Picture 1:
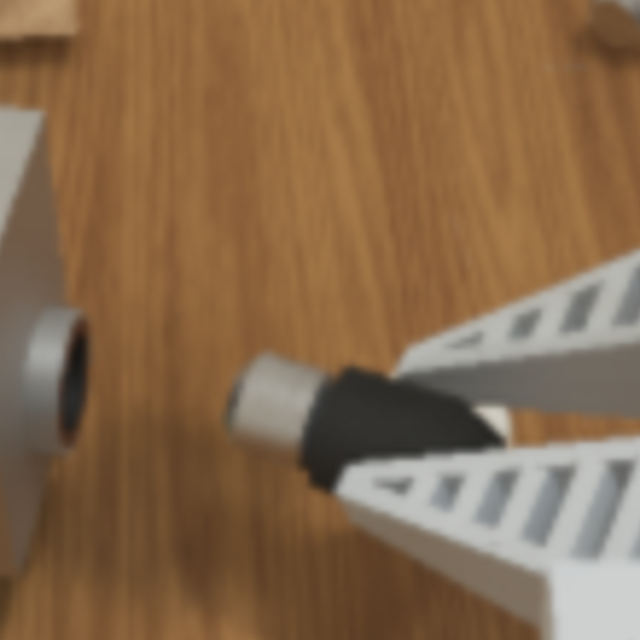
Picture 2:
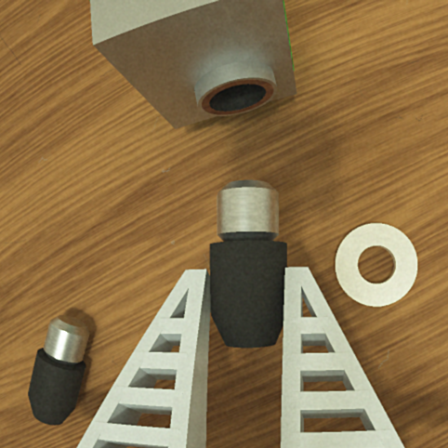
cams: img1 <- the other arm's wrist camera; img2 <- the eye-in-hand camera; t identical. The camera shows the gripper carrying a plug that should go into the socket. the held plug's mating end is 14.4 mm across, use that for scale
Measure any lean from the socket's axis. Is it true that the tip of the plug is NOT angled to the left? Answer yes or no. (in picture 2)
yes
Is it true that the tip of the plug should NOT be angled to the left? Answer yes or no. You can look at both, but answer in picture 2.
no
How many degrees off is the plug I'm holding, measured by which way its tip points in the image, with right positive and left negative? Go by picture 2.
13°
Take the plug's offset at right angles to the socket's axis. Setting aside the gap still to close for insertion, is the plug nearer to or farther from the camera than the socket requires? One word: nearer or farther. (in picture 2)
nearer
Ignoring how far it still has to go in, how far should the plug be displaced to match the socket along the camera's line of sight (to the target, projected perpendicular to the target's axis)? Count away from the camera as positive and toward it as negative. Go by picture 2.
+3.7 mm
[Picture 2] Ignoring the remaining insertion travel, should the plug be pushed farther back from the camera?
Yes.
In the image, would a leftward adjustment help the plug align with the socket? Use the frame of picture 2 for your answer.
No
